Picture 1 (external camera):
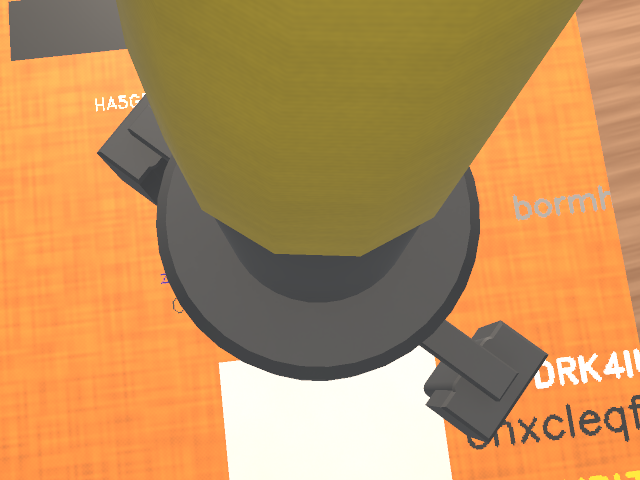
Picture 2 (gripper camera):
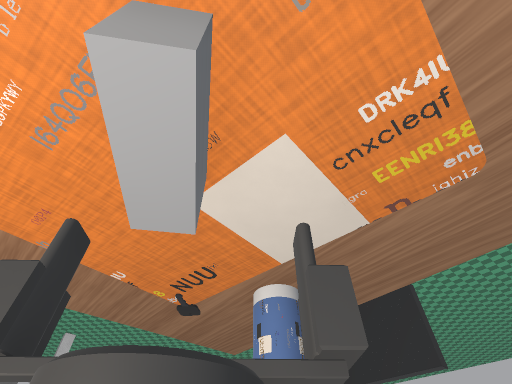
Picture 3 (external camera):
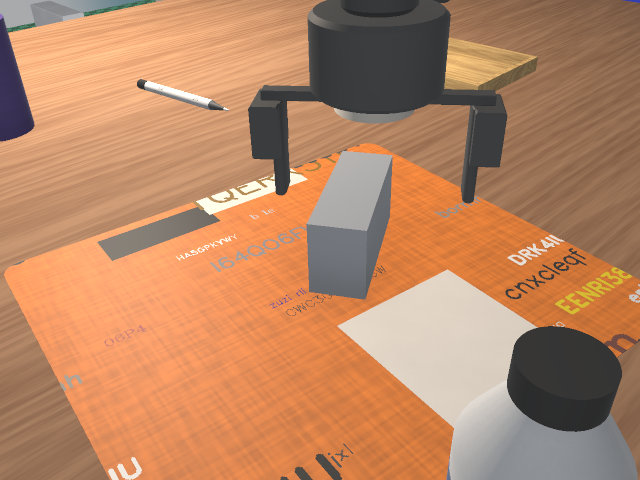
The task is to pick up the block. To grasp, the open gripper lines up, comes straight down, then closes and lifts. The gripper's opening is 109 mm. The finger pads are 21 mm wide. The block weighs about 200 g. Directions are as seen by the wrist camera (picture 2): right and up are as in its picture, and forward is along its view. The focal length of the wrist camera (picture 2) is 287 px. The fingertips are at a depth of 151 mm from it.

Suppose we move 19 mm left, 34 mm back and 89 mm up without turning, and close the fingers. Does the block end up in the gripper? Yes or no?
Yes

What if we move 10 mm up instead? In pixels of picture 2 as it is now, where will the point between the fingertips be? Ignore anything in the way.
(190, 212)

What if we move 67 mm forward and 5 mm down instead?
(210, 226)
